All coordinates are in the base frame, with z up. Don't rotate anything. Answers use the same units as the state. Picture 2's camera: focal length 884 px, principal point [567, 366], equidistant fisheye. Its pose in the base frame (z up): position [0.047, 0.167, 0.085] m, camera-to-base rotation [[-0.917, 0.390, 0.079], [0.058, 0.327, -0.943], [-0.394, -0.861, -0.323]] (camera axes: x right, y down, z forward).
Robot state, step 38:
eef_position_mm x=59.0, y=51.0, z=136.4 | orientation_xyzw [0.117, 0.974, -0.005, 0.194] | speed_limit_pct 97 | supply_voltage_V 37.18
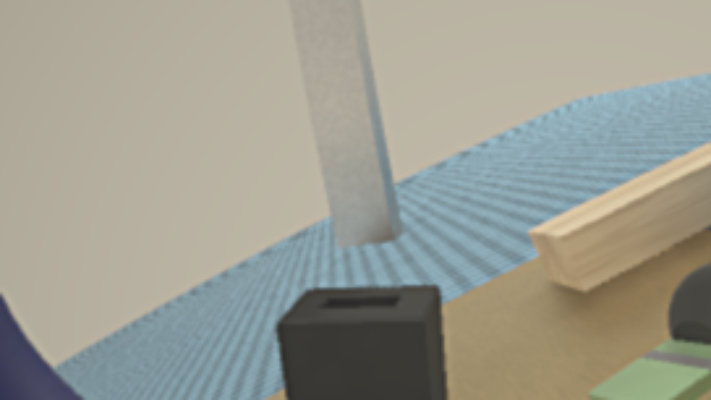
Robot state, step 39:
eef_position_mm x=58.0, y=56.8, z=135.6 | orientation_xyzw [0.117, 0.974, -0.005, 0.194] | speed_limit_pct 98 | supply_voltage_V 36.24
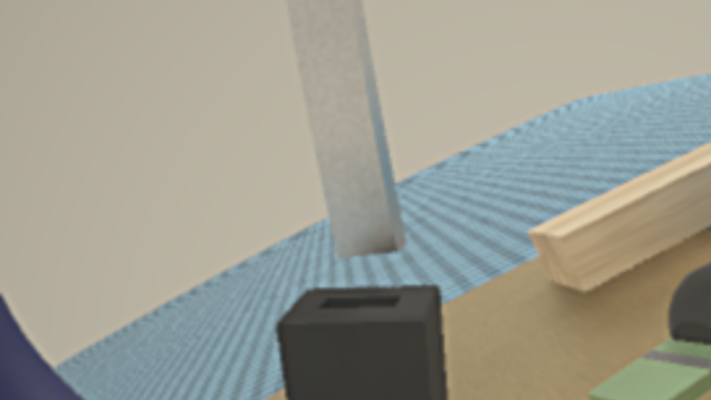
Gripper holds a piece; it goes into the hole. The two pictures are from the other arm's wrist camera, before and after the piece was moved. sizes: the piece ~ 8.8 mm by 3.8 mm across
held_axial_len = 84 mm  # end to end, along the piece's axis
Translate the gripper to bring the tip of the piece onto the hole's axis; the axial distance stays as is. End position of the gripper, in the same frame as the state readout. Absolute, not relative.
x=58.3, y=68.6, z=135.0
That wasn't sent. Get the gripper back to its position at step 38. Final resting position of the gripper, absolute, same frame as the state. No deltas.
x=59.0, y=51.0, z=136.4
